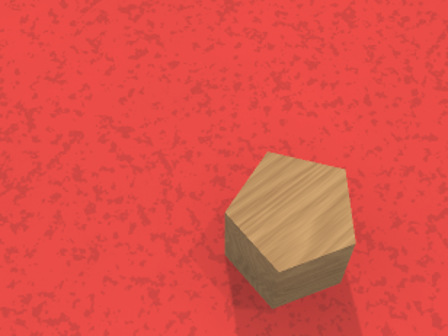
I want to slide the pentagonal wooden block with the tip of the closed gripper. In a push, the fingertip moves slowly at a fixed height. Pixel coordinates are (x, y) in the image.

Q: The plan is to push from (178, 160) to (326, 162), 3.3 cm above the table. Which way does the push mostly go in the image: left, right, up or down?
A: right

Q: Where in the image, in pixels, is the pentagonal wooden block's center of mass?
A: (290, 231)

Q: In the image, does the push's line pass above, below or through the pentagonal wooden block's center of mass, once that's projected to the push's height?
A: Above it

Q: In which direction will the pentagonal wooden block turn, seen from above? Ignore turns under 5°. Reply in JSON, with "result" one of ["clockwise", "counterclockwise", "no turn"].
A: {"result": "clockwise"}
